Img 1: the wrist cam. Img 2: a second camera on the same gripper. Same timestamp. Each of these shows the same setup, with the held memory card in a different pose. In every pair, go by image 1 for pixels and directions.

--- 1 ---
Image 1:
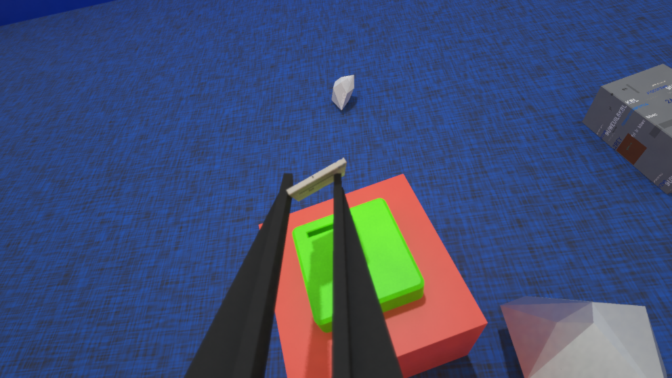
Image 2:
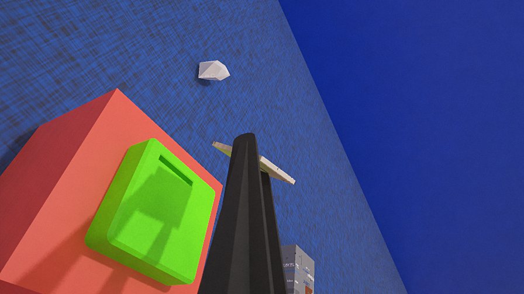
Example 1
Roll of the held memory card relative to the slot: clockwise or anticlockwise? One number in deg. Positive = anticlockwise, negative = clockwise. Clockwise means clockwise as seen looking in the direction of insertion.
10

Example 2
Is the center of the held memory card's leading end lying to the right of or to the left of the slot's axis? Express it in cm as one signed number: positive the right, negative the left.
0.2

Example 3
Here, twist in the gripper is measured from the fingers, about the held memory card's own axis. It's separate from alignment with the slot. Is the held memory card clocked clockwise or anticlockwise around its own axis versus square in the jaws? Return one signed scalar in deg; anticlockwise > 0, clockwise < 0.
30
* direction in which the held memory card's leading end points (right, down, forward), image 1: [0.00, 0.11, 0.99]

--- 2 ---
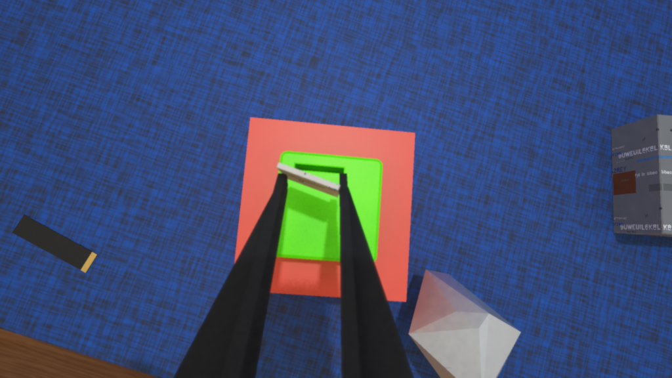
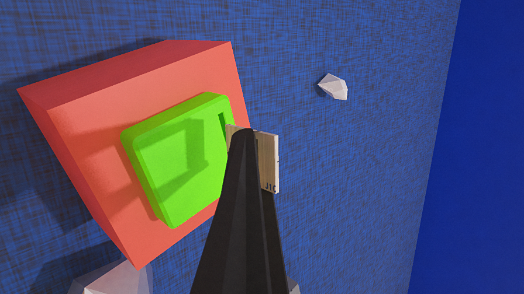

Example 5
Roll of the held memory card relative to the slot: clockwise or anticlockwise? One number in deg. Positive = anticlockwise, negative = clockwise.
-16

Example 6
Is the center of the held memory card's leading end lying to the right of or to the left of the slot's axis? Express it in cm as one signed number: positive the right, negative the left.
-0.3

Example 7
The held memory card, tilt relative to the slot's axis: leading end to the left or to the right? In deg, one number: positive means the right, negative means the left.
4

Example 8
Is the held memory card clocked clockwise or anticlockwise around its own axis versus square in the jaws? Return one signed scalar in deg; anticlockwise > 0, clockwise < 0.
-21
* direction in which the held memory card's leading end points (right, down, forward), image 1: [0.00, 0.11, 0.99]
